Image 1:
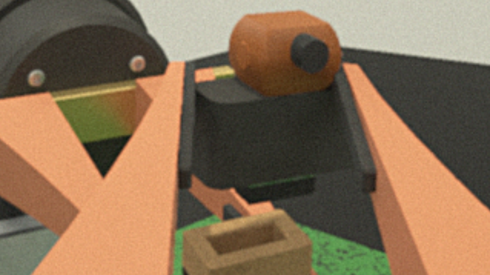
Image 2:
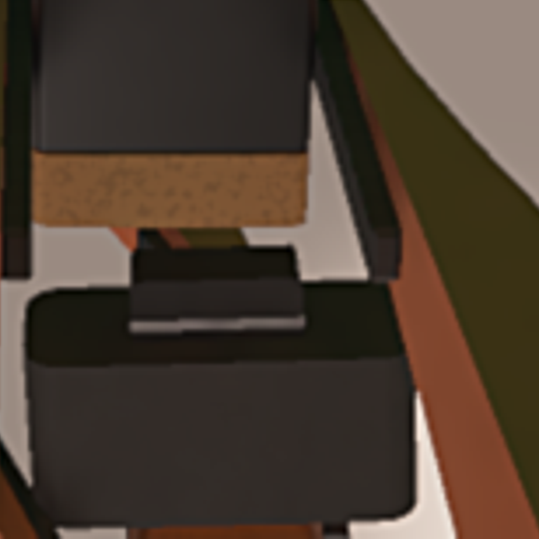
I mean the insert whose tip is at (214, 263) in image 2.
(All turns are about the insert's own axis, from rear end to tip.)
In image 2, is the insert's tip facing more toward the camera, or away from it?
Toward
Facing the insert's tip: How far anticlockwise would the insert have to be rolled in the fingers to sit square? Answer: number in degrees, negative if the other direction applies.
27
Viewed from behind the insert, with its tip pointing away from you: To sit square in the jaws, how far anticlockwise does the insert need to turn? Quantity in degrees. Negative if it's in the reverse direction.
-27
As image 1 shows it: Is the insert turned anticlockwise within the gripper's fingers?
Yes
